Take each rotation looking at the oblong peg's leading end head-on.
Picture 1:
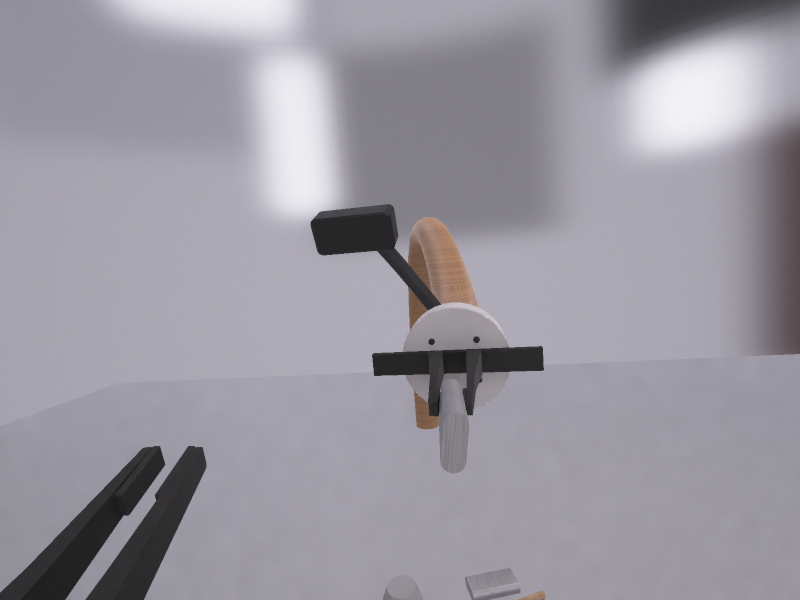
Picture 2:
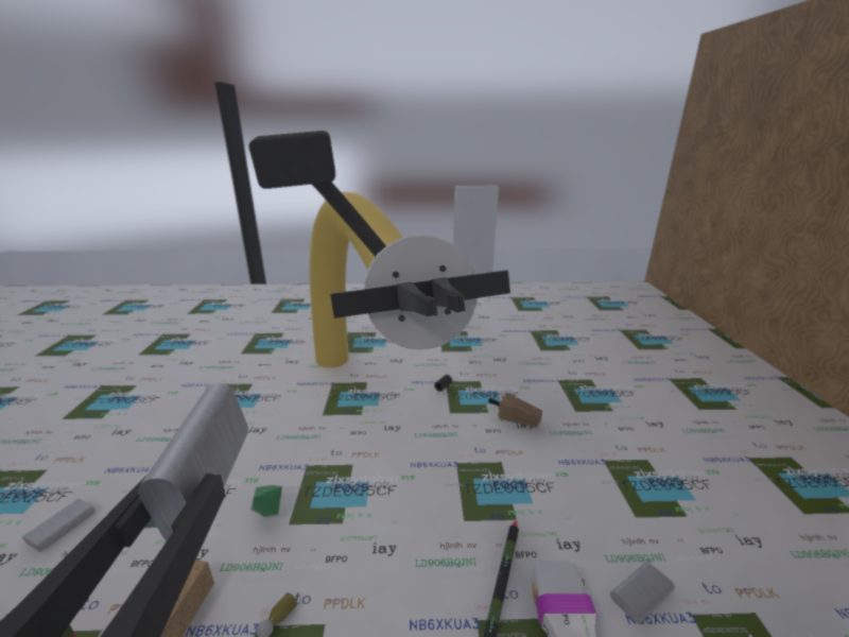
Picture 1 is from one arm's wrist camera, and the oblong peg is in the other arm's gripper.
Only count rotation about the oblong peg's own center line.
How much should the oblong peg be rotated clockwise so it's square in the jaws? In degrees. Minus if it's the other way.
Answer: -8
